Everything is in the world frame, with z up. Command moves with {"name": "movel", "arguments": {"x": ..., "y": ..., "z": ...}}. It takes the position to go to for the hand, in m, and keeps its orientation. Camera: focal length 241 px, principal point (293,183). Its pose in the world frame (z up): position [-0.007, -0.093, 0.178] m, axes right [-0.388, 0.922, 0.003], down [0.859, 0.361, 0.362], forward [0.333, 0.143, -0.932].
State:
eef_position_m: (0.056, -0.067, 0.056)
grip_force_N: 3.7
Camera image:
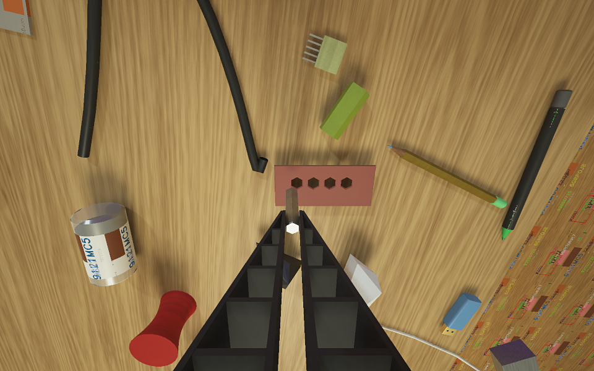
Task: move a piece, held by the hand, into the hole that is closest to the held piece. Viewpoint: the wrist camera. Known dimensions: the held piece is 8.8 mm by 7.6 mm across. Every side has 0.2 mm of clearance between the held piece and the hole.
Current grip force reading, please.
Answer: 3.7 N
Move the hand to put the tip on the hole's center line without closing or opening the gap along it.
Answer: {"name": "movel", "arguments": {"x": 0.054, "y": -0.063, "z": 0.056}}
